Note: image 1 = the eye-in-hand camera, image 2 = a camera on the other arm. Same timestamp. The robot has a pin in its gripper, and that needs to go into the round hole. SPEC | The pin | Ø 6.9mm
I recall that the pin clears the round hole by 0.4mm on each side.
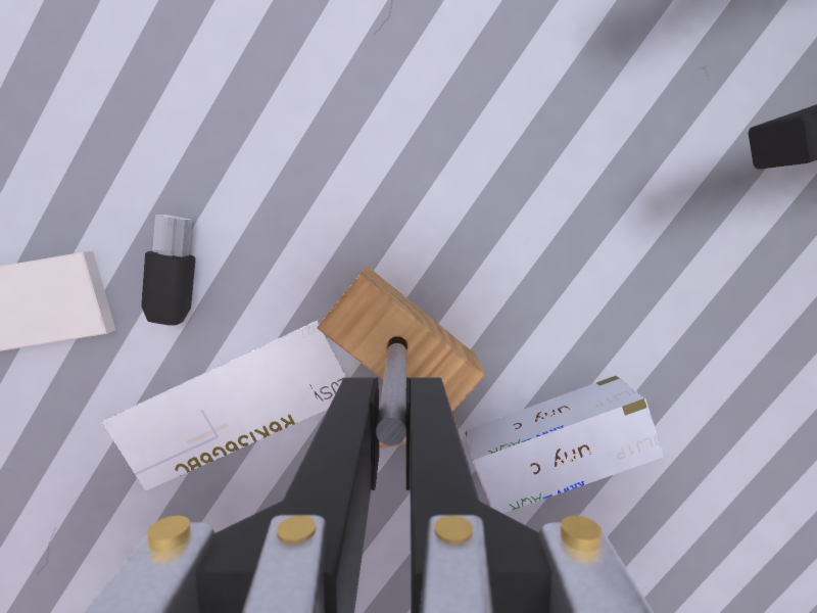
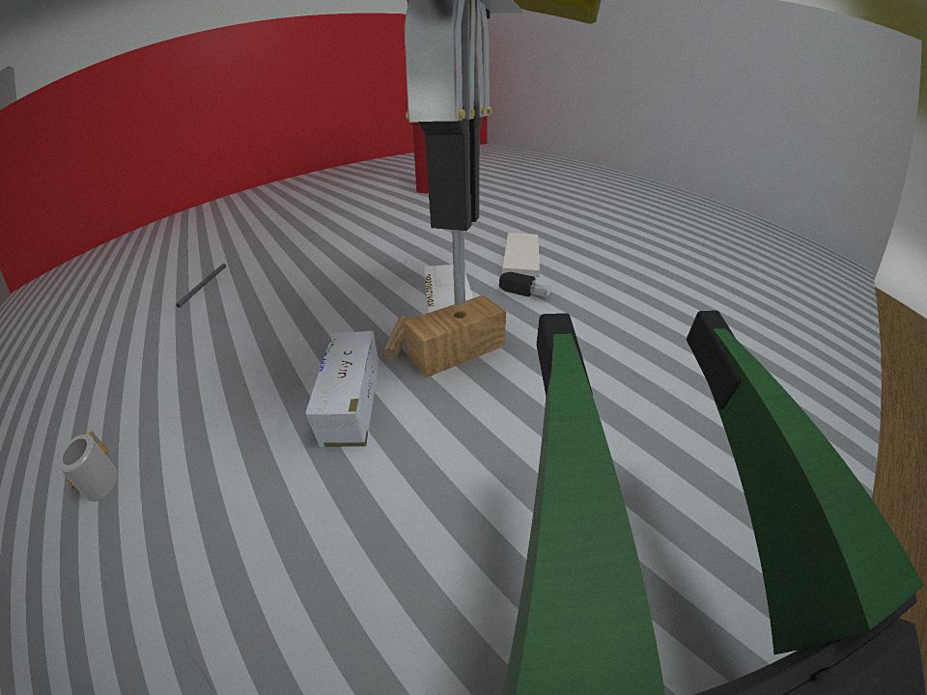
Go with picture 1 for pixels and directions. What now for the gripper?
It's lined up and straight, so push it straight in.
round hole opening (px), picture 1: [397, 346]
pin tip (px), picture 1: [397, 352]
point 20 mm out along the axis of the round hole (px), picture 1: [395, 363]
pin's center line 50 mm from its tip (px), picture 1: [392, 408]
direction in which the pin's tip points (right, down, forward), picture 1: [0.00, -0.19, 0.98]
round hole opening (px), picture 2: [459, 314]
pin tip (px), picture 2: [459, 303]
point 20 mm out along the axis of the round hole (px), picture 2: [459, 286]
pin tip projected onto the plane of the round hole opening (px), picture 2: [460, 314]
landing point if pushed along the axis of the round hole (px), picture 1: [397, 346]
